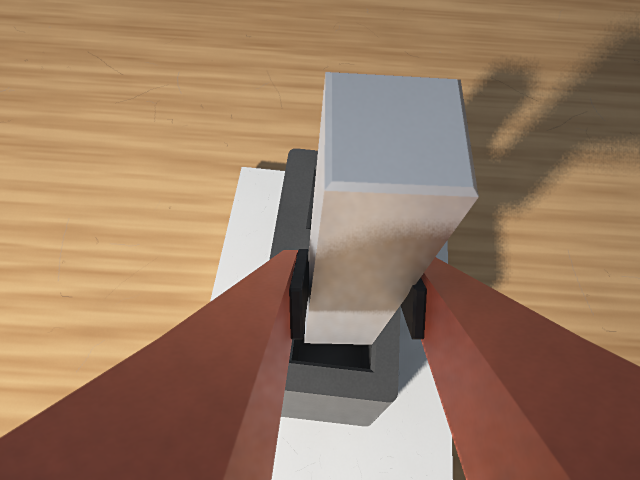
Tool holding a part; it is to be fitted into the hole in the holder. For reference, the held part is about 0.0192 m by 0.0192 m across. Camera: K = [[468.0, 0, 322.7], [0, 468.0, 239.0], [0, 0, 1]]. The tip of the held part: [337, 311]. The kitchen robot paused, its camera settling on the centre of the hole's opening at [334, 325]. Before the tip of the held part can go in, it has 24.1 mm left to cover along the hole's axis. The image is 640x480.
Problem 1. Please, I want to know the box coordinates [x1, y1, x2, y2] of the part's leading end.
[307, 282, 368, 342]
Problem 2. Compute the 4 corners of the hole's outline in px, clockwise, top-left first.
[301, 285], [375, 293], [371, 368], [291, 359]
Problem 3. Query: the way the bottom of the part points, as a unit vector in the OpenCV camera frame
[-0.07, 0.42, 0.90]
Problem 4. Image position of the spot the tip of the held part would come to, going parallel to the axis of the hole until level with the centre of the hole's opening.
[333, 335]
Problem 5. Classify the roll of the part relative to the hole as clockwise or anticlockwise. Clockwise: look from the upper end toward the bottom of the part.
Anticlockwise
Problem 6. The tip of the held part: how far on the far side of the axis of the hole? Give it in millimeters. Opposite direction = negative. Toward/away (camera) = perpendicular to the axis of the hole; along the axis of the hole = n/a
-3.7
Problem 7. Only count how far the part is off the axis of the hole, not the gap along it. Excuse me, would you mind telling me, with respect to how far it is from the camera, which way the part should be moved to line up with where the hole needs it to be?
Farther from the camera
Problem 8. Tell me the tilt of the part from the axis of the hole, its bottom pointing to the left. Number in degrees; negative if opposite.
3
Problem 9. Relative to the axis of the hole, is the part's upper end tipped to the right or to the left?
Right
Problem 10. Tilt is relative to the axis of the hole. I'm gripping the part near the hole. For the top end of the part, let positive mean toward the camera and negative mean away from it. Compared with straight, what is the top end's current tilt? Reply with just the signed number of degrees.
3
